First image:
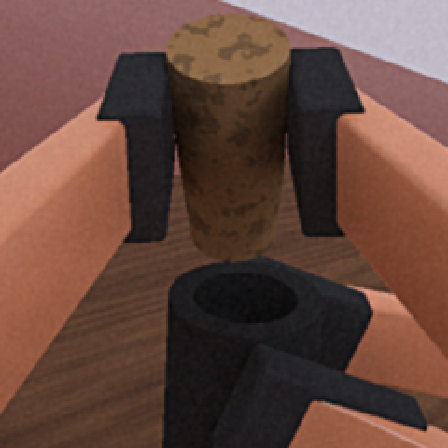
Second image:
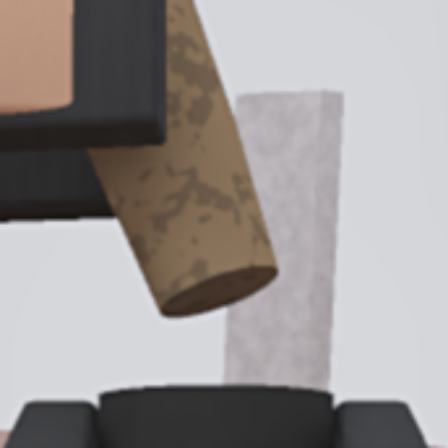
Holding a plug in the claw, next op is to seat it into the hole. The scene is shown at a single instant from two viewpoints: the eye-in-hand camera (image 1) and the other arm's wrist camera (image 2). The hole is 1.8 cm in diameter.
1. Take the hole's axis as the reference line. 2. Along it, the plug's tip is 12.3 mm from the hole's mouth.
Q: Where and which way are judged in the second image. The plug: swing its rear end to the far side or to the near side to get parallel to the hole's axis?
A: Near side
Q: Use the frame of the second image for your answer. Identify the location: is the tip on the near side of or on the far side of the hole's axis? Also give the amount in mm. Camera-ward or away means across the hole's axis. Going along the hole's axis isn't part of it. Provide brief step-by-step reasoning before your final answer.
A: The second image: tip at x=219, y=292, hole at x=216, y=396
The first image: tip at x=233, y=229, hole at x=245, y=296
Let g be the gap along the axis, d the offset away from the second image's camera, and s the offset to the right in the second image
s ≈ 0.4 mm
In the second image it looks 11.9 mm out along the axis: 1.0 g - 0.1 d = 11.9
In the first image it looks -2.6 mm across the axis (right is positive): -0.99 d - 0.15 s = -2.6
Solving: g = 12.2 mm, d = 2.6 mm
Answer: Far side, 2.6 mm
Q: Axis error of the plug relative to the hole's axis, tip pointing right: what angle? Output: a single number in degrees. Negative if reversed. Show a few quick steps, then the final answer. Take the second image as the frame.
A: Tip at x=219, y=292
10 mm back along its center line: x=191, y=215
If it were straight, that would be at x=219, y=207
The difference has a component of 28.4 px left
At about 8.58 px/mm, that's 28.4 / 8.58 = 3.3 mm
Its rear end leans asin(3.3 / 10) = 19° that way, so its tip points right
Answer: +19
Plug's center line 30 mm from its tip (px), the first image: x=229, y=87
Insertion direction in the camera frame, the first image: [-0.04, 0.97, 0.23]
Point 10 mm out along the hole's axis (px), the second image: x=216, y=308
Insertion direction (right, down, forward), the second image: [0.00, 0.99, -0.11]
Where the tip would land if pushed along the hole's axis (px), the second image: x=219, y=398
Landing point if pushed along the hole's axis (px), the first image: x=230, y=295
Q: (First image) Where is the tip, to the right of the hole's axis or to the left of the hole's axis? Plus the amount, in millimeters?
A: Left, 2.6 mm
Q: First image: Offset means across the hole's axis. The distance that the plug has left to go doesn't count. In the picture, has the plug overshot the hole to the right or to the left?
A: It has overshot to the left.
